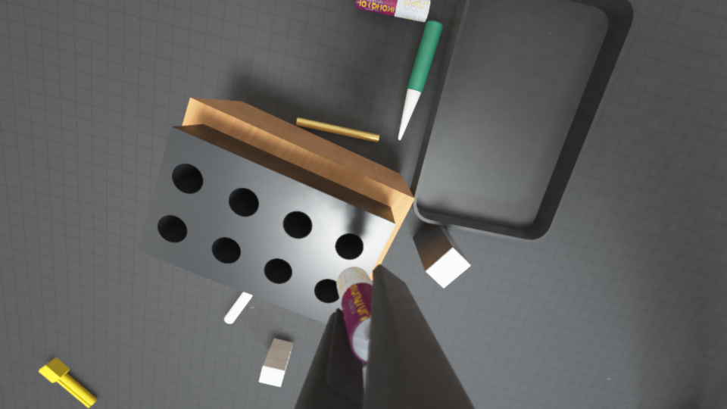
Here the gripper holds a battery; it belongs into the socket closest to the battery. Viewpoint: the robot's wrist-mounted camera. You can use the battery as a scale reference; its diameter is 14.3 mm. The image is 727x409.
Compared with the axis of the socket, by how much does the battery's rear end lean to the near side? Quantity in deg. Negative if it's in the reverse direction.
+13.5

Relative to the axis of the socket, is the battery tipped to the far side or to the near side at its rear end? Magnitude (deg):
Near side, 13.5°

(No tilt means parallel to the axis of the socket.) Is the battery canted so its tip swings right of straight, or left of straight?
Left

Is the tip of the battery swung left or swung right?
It's swung left.

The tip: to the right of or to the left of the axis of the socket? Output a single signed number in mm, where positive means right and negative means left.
+3
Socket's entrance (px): [349, 246]
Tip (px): [353, 282]
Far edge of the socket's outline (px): [348, 260]
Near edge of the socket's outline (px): [350, 233]
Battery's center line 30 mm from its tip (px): [364, 310]
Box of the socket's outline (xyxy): [334, 233, 364, 260]
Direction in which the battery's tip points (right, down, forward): [-0.16, -0.07, 0.99]
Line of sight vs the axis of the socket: 24.3°
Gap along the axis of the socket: 32 mm
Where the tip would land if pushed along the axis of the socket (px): [355, 251]
